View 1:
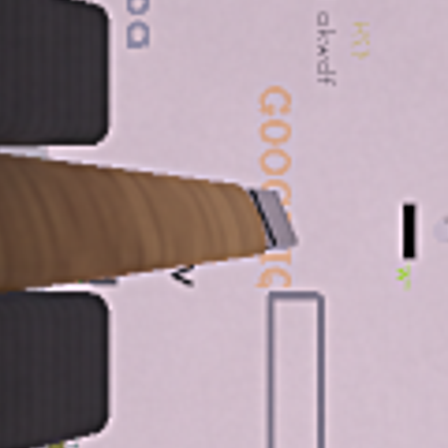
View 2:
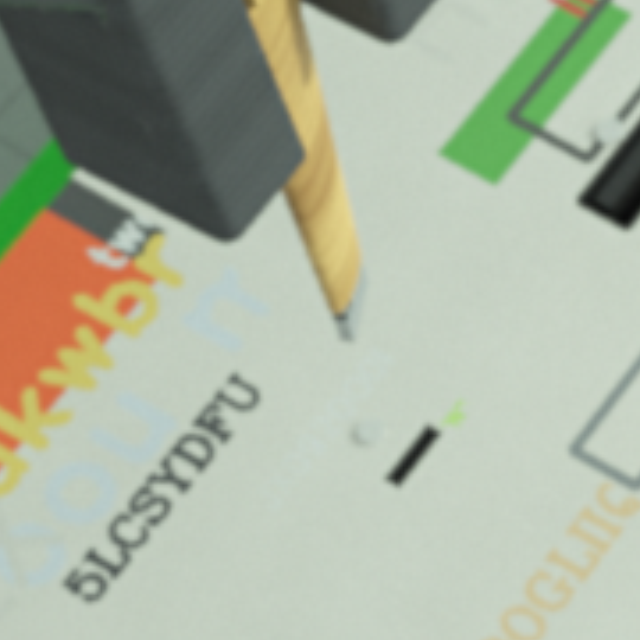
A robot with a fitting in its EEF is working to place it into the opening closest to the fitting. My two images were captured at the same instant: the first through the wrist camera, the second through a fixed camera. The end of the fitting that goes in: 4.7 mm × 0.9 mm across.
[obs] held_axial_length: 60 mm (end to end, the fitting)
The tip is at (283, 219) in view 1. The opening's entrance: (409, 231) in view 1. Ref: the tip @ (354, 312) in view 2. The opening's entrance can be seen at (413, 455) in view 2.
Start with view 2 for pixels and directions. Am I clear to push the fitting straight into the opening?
Not yet. Twist the fitting 25.6° clockwise, as seen from its rear end. Shift the fitting 0.9 mm right and 0.7 mm farther from the camera. Then slide it straight in.
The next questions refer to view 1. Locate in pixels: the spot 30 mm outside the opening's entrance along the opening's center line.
(224, 234)
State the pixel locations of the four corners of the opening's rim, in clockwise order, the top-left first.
(403, 203), (416, 203), (416, 259), (403, 259)
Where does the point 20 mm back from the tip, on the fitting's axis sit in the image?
(120, 219)
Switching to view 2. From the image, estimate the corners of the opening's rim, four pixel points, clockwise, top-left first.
(427, 423), (443, 432), (399, 488), (383, 479)
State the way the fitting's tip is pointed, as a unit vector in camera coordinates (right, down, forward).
[0.01, 0.51, 0.86]
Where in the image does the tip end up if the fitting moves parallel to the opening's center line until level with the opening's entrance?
(403, 467)
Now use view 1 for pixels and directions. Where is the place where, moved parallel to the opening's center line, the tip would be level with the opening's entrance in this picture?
(410, 219)
